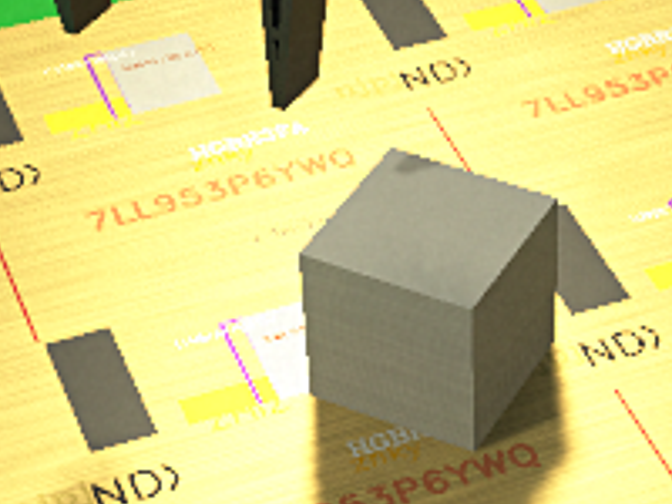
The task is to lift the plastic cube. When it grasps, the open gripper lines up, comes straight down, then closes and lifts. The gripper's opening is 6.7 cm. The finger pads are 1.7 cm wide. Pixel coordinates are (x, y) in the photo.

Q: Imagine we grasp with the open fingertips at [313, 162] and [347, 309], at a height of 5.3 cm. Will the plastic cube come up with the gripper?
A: No.
